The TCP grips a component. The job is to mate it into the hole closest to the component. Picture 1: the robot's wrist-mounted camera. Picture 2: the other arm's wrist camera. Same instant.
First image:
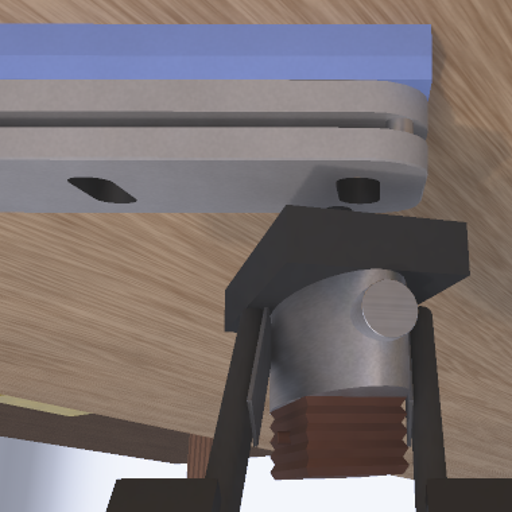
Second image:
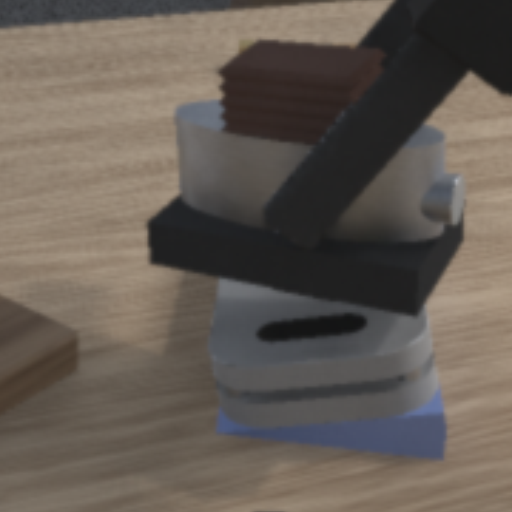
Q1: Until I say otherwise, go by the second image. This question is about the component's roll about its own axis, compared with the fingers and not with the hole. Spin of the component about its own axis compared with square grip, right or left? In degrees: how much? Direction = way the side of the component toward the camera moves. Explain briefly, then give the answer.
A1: Across its tip, its midline runs from (270, 282) to (343, 296)
Square in the fingers, that would run from (267, 288) to (345, 289)
So it's rolled about 21° left
=> 21° left
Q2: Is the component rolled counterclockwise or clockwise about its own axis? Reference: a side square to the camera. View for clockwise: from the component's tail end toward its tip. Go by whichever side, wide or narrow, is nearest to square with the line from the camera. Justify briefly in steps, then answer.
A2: Across its tip, its midline runs from (270, 282) to (343, 296)
Square to the camera, that would run from (267, 289) to (345, 289)
So it's rolled about 22° clockwise
=> clockwise
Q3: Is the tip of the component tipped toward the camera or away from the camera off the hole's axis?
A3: away
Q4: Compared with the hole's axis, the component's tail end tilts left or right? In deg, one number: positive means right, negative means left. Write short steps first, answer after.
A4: Tip at (306, 289)
50 mm back along its center line: (301, 63)
If it were straight, that would be at (264, 64)
The difference has a component of 36.4 px right
At about 5.19 px/mm, that's 36.4 / 5.19 = 7.0 mm
Its tail end leans asin(7.0 / 50) = 8° that way, so its tip points left
=> +8
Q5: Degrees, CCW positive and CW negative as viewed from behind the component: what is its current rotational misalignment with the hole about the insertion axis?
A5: -21°
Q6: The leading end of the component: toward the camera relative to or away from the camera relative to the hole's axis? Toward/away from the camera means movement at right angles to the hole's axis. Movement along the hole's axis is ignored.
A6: away
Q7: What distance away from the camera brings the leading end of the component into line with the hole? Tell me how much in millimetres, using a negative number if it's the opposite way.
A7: -5.9
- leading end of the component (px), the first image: (329, 220)
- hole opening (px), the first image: (358, 191)
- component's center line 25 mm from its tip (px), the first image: (332, 340)
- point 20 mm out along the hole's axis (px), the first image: (358, 288)
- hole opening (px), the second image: (311, 327)
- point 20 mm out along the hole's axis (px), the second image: (294, 240)
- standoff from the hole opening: 5.9 mm
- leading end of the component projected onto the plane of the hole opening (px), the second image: (310, 313)
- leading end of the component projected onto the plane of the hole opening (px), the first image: (329, 191)
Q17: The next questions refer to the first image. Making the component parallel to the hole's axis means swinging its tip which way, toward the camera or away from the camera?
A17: toward
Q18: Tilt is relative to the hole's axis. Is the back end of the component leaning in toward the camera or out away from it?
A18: toward
